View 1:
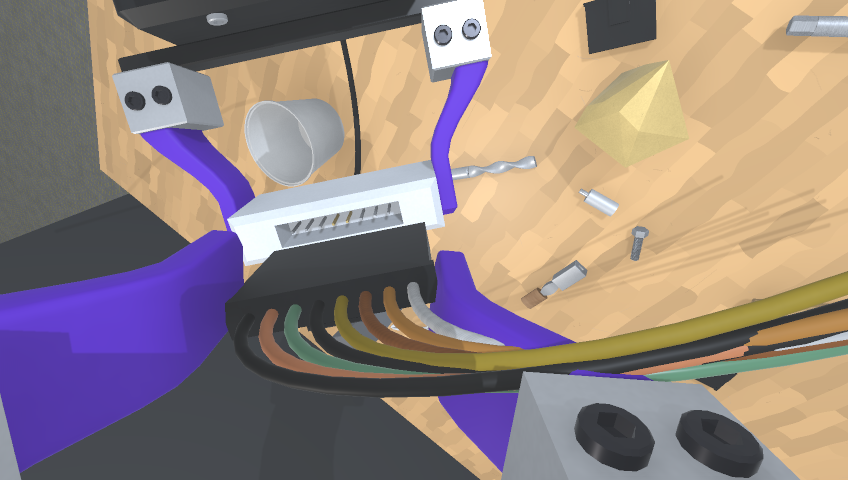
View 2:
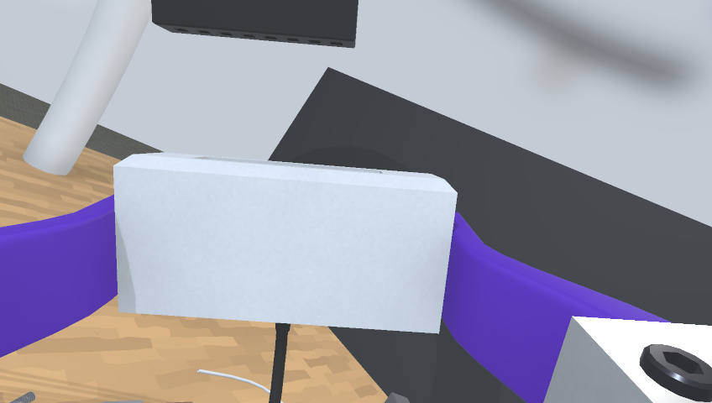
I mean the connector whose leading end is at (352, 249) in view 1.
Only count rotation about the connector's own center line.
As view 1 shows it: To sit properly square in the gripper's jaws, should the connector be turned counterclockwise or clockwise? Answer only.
Clockwise
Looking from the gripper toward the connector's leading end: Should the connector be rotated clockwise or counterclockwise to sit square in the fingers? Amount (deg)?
17 degrees clockwise
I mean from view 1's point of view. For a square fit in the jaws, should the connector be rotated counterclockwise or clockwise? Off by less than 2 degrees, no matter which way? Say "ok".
Clockwise
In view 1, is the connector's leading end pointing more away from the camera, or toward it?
Away
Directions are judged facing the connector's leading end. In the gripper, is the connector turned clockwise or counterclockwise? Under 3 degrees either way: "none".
Clockwise
